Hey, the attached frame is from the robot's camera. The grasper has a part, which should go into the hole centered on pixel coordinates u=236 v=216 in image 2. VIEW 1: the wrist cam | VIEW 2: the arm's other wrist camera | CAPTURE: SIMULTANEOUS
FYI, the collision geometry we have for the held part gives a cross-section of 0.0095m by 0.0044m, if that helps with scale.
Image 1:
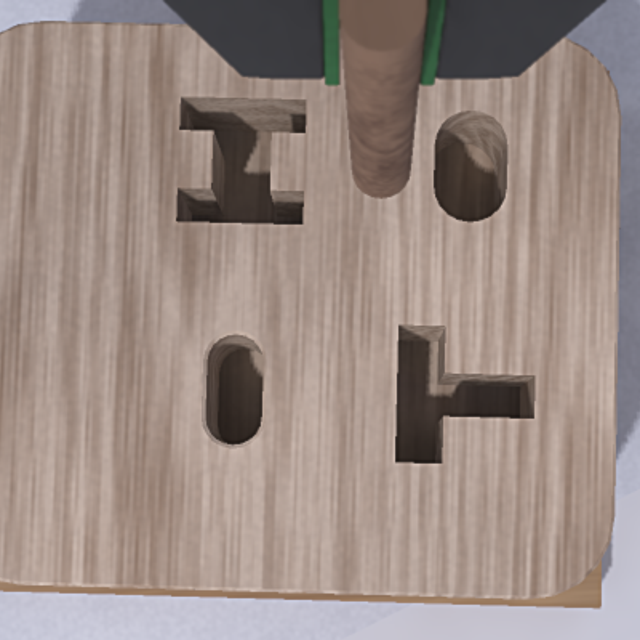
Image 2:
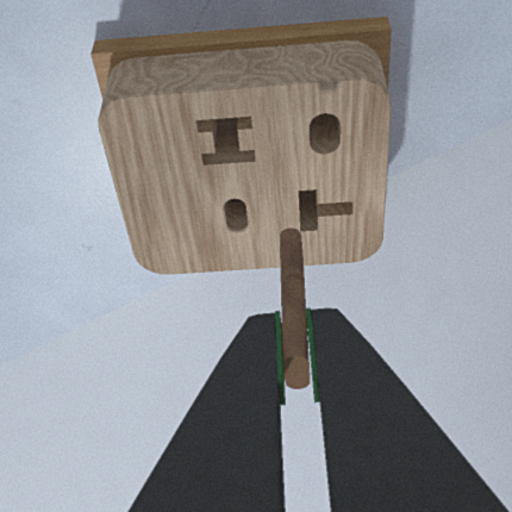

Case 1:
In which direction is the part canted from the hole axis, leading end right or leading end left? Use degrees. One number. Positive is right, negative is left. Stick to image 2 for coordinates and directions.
1

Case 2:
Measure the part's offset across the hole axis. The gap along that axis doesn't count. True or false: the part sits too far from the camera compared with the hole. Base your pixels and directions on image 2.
False

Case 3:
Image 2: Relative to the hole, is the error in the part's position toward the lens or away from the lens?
Toward the lens

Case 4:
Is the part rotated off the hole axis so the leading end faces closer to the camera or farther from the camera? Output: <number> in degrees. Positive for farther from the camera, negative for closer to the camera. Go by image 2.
0

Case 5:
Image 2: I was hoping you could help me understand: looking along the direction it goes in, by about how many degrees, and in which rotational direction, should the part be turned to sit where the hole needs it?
2° clockwise
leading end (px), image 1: [381, 134]
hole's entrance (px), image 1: [234, 389]
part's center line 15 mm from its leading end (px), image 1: [381, 67]
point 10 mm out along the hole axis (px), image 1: [223, 378]
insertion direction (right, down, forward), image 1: [0.01, 0.06, 1.00]
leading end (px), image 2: [291, 245]
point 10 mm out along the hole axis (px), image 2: [235, 243]
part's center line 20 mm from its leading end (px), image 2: [294, 321]
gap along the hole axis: 29.3 mm
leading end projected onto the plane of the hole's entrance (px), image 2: [285, 157]
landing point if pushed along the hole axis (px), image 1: [375, 221]

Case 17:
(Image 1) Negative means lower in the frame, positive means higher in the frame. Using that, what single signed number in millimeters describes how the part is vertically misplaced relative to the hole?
+16.0 mm

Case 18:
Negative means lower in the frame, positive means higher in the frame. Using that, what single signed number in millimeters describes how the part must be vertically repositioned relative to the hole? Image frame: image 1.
-16.0 mm

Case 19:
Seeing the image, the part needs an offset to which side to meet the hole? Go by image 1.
The left

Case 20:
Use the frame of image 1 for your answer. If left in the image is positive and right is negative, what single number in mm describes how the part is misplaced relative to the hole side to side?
-13.4 mm
